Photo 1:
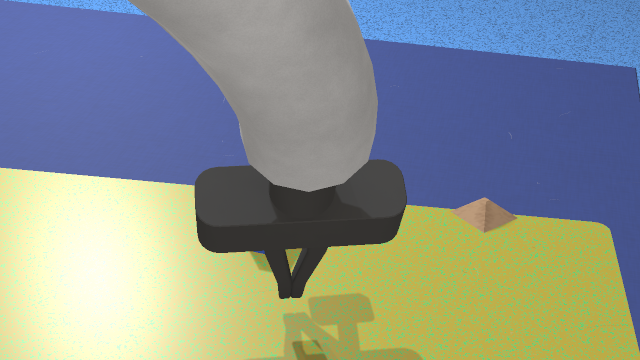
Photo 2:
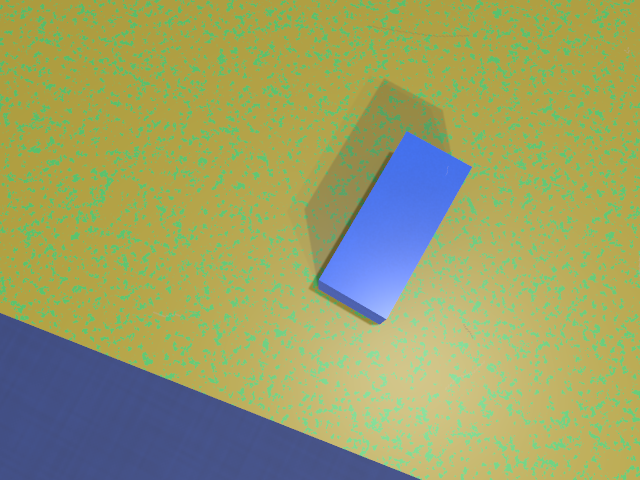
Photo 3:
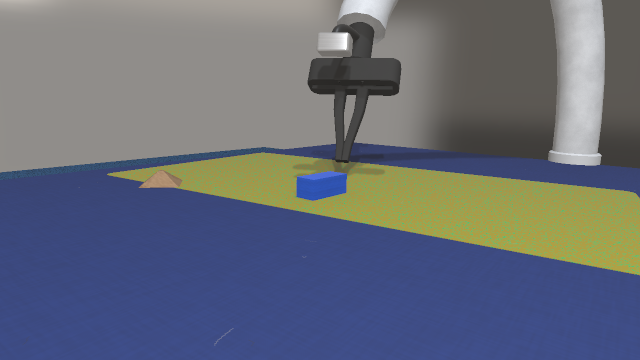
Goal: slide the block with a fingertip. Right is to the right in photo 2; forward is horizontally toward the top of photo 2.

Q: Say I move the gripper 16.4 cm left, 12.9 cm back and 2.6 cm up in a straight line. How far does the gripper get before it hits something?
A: All the way
